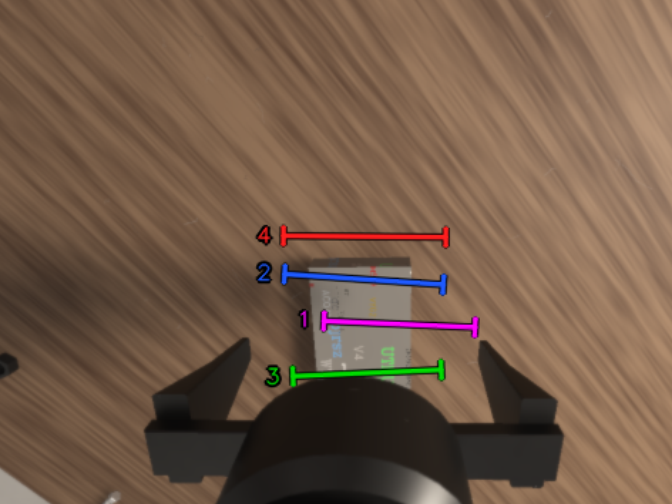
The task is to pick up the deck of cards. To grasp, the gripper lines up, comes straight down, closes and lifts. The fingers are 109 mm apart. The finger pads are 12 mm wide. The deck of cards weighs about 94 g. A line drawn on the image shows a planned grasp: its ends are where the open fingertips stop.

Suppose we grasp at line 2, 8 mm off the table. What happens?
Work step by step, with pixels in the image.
Open fingertips: (284, 274) and (443, 284)
Way in: clear.
The fingers overlap it by 11 mm from their tips.
Width at the pads: 67 mm
Once gripped, the pads press on it head-on.
Weight: about 94 g
Center of mass: (362, 324), 34 mm horizontally from the middle of where it's gripped
The pads can hold that.
Answer: It's held firmly, and lifts cleanly.
